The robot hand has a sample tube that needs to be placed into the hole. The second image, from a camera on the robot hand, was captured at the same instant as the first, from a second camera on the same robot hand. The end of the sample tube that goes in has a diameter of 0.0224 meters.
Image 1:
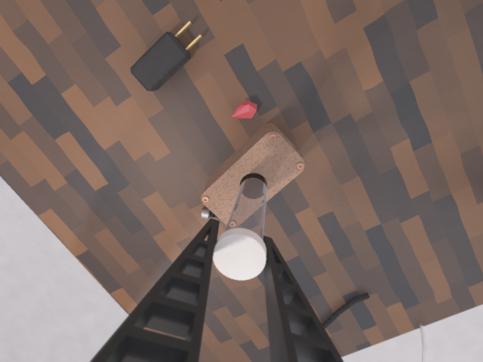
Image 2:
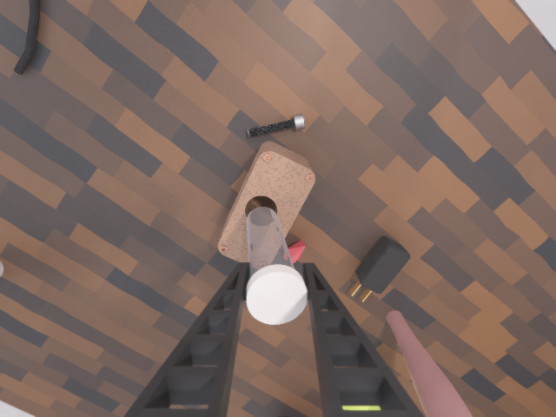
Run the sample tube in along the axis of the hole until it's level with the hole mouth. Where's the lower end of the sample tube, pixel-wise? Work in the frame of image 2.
(262, 213)
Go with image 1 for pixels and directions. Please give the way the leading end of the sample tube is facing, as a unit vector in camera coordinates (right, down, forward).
[0.12, -0.33, 0.94]
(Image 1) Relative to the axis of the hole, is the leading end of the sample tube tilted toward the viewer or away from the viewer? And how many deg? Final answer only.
away, 1.0 degrees
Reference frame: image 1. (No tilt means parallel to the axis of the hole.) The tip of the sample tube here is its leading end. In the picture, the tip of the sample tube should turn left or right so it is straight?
left
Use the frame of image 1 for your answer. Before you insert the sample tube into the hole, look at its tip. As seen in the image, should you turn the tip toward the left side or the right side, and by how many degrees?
The left side, 5.1 degrees
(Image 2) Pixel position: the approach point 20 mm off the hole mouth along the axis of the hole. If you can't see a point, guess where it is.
(260, 221)
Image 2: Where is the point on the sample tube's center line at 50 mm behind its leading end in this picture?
(268, 253)
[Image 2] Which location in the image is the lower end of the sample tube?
(262, 221)
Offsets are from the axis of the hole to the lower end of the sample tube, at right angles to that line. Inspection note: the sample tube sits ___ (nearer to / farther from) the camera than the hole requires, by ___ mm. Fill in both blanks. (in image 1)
Nearer to, 2.2 mm
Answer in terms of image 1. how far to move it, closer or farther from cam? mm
farther, 2.2 mm
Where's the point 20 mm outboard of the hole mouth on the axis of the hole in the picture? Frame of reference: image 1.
(253, 195)
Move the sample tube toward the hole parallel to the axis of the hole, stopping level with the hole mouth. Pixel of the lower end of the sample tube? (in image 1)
(253, 183)
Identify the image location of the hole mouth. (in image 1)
(253, 186)
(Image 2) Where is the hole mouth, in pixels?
(261, 211)
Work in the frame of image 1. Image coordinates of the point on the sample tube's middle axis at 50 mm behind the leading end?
(247, 218)
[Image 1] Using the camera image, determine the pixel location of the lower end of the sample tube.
(253, 190)
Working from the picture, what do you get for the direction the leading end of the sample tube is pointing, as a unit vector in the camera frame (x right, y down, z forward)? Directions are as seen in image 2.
[-0.12, -0.33, 0.94]
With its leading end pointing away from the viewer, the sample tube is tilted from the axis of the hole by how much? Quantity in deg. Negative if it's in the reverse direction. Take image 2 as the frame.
1.3
